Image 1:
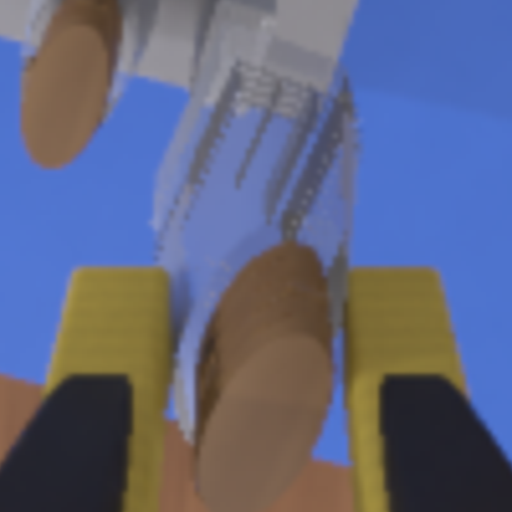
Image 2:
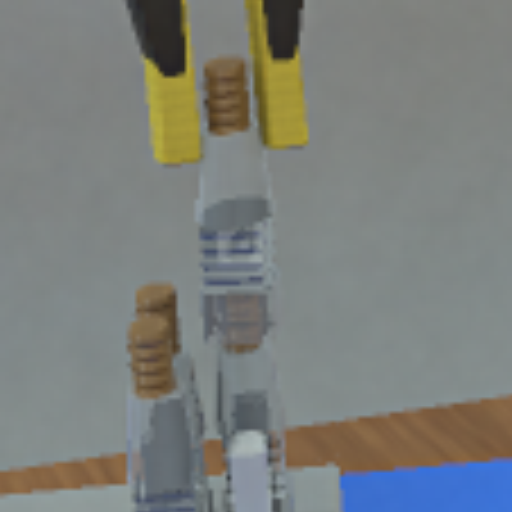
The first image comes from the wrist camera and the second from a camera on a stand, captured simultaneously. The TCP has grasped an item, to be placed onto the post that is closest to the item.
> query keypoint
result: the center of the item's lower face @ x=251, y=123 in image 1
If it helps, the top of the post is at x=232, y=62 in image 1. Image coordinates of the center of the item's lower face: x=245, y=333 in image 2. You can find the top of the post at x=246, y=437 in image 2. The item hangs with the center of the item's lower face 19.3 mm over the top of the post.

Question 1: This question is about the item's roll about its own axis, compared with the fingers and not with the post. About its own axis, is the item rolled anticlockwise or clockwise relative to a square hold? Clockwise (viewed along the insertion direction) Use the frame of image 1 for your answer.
Clockwise
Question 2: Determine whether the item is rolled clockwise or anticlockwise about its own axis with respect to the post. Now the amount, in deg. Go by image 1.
6 degrees clockwise
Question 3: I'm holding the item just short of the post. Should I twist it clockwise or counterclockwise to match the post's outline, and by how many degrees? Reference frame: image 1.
Counterclockwise, 6 degrees.
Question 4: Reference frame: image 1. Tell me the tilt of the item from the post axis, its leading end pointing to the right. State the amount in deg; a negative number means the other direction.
-1
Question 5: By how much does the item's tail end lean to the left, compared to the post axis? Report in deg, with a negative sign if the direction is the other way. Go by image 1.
-1
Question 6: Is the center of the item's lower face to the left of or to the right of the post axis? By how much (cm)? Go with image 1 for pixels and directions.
0.20 cm right
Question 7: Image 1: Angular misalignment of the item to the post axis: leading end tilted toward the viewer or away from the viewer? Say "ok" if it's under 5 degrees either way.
ok
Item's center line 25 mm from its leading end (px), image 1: x=256, y=245
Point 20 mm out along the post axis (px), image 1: x=229, y=132
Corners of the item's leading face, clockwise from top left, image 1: x=225, y=15, x=350, y=64, x=275, y=226, x=153, y=180
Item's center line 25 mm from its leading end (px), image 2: x=235, y=201
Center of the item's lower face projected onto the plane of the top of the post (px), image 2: x=255, y=435
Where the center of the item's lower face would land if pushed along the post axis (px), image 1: x=251, y=56
